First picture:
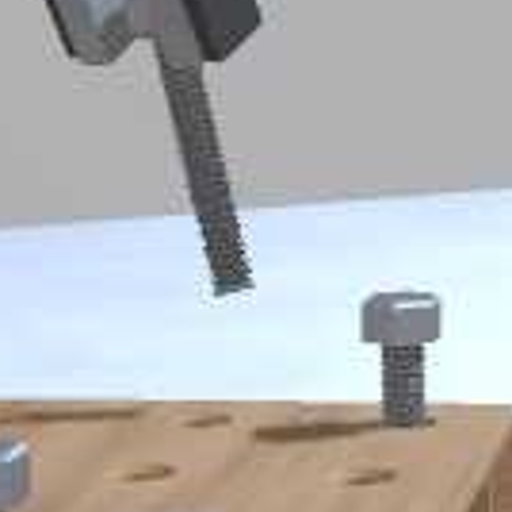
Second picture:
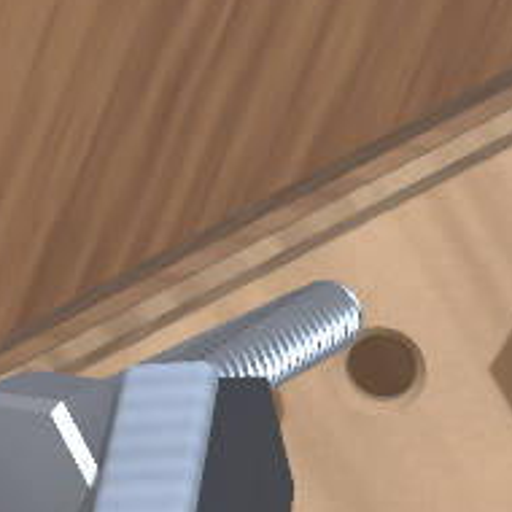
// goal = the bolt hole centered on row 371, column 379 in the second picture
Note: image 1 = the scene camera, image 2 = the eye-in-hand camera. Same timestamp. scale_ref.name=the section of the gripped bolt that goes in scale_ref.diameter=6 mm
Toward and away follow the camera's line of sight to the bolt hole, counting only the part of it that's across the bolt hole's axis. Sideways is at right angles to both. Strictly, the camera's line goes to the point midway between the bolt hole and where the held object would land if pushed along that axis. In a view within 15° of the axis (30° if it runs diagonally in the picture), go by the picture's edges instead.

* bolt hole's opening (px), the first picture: [201, 419]
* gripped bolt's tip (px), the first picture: [235, 291]
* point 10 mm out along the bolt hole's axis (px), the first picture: [198, 342]
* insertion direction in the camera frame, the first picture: [0.02, 0.99, 0.11]
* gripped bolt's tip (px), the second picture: [330, 314]
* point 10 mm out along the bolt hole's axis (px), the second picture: [366, 406]
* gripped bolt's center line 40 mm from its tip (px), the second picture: [26, 470]
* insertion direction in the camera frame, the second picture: [-0.06, -0.27, 0.96]
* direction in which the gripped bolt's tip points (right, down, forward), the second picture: [0.25, -0.23, 0.94]
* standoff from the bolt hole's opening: 15.1 mm
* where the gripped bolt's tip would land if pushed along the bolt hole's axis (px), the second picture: [354, 268]
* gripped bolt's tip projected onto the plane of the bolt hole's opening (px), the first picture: [238, 404]
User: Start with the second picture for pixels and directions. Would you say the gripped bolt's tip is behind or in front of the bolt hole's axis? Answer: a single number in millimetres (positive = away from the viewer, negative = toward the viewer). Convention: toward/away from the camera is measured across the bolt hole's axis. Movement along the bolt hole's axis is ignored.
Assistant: -7.8
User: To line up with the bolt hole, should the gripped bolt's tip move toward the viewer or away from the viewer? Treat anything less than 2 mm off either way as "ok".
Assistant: away
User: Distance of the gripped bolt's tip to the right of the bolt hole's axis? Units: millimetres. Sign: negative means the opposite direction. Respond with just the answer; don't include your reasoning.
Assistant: -5.6
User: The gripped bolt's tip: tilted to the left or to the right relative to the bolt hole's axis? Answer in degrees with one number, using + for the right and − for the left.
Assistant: +17
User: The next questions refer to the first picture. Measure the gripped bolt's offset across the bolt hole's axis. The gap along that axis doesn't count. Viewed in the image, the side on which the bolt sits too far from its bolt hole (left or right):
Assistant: Right
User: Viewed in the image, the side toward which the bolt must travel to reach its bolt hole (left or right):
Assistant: Left
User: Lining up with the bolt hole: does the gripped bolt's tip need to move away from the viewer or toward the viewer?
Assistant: toward
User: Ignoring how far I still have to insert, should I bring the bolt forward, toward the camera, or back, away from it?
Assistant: I should bring it forward.
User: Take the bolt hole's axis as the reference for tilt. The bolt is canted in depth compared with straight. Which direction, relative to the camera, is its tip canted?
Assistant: Toward the camera
